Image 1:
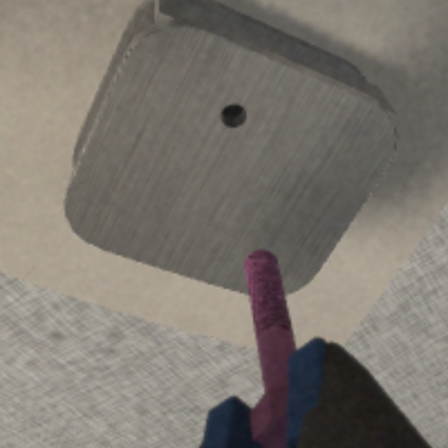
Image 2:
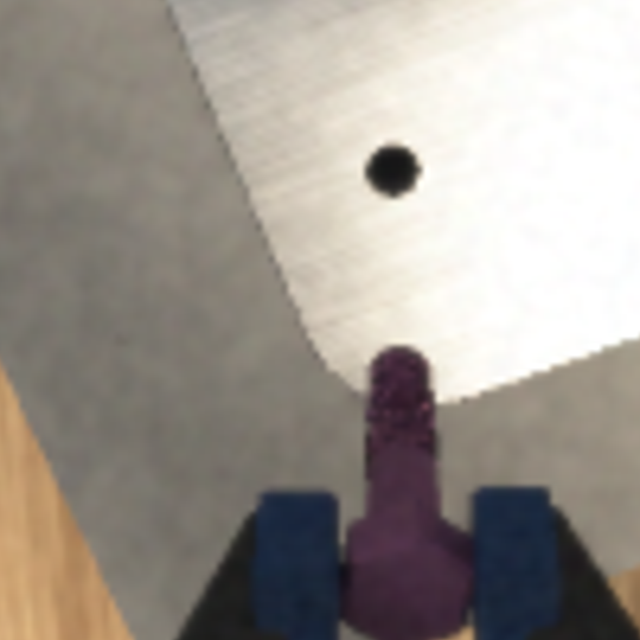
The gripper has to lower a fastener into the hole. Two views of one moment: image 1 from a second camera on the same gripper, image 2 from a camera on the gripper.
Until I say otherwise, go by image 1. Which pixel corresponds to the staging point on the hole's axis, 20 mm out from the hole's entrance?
(242, 156)

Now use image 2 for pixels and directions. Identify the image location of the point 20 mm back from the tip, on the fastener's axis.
(402, 475)

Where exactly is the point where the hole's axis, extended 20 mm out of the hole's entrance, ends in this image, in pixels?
(395, 222)

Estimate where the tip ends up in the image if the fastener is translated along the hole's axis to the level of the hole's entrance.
(393, 184)

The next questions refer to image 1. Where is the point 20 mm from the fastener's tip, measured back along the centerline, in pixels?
(275, 340)

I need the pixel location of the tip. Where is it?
(260, 262)

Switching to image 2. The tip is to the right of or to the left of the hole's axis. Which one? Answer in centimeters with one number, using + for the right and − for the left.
-0.01

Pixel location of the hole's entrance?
(393, 170)

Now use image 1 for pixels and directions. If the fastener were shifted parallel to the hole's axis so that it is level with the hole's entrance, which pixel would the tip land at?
(229, 111)

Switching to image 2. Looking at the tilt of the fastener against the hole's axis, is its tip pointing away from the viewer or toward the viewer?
toward

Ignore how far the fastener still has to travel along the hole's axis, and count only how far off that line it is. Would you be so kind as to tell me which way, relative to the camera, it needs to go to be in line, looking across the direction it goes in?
Toward the camera

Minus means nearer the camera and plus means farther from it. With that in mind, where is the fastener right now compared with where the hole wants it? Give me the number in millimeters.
+1.7 mm

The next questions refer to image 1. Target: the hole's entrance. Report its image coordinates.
(233, 115)

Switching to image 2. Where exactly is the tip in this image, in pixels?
(399, 372)
